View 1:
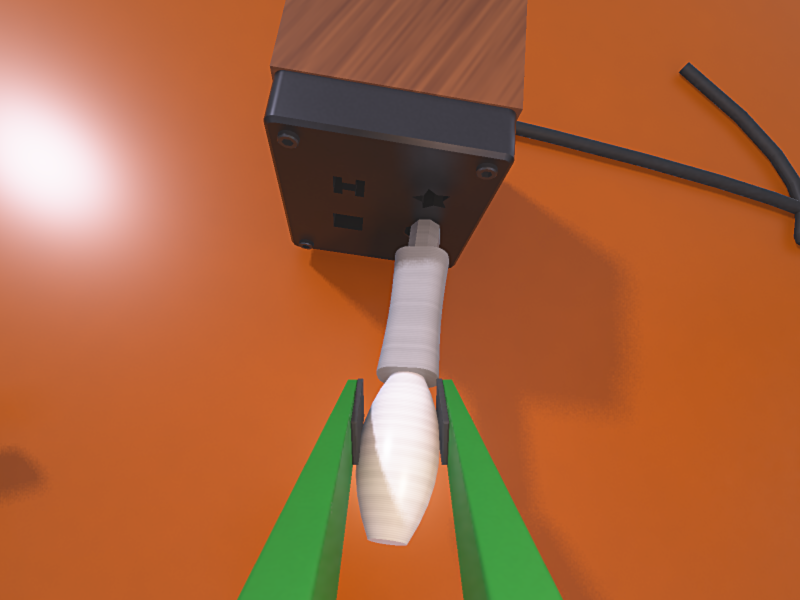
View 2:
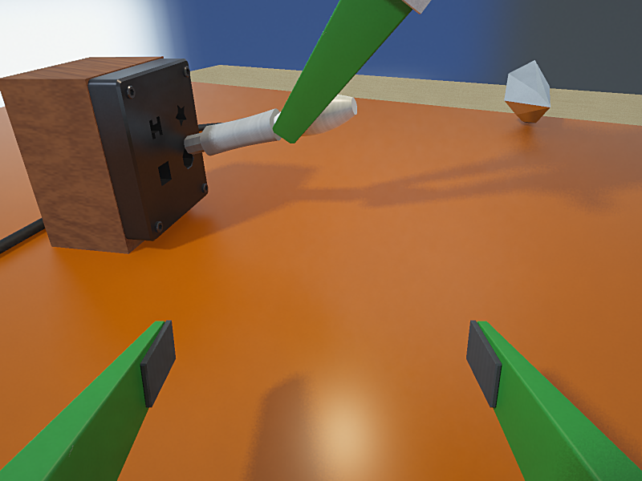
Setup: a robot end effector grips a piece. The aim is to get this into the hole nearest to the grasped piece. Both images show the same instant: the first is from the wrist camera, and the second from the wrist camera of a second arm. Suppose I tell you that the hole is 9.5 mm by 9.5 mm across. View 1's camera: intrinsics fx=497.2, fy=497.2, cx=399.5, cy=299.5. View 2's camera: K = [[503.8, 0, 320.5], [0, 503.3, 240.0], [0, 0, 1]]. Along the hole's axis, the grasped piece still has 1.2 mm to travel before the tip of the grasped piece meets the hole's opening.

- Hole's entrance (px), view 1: (420, 233)
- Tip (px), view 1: (425, 228)
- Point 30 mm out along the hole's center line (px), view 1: (410, 328)
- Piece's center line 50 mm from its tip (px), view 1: (406, 387)
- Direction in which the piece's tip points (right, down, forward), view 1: [0.12, -0.83, 0.54]
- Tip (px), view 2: (189, 145)
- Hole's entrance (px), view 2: (188, 157)
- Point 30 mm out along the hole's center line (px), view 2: (246, 160)
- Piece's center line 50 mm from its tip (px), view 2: (282, 123)
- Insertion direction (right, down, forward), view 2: [-0.97, -0.08, 0.23]
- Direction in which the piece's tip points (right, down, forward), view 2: [-0.92, 0.13, 0.38]
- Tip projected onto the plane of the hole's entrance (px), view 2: (187, 145)
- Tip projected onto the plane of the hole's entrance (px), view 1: (426, 225)
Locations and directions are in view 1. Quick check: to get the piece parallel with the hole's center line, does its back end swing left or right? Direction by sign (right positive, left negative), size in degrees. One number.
0.8
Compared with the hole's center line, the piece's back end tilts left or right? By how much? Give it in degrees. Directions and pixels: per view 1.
Left, 0.8°
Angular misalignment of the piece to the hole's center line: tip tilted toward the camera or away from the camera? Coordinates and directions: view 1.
Away
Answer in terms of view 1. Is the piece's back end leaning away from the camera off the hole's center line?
No
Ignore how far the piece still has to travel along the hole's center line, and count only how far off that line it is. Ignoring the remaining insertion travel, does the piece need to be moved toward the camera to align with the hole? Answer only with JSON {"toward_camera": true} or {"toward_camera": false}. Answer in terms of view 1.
{"toward_camera": false}
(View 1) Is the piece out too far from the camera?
No
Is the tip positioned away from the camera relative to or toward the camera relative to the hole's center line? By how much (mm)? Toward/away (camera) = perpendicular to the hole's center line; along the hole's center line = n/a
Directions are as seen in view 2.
Toward, 1 mm
